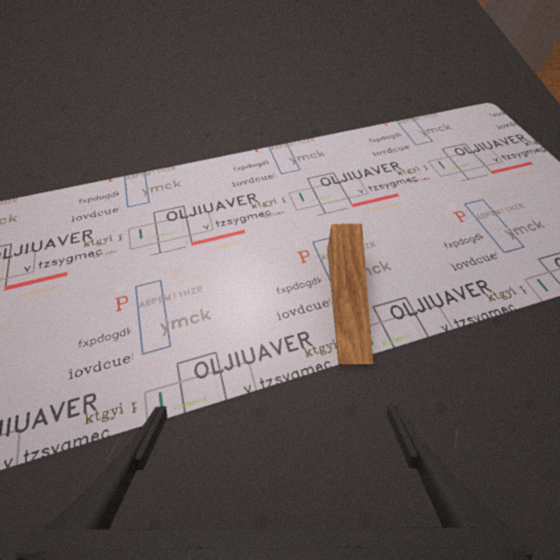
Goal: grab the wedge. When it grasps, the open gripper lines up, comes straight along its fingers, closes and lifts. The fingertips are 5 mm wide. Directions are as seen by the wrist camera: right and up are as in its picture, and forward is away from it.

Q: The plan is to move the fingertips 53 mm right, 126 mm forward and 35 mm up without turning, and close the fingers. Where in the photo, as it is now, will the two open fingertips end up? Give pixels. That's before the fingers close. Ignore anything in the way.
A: (292, 300) and (406, 299)

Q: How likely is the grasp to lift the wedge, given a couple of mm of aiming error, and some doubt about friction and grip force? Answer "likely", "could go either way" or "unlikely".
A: likely
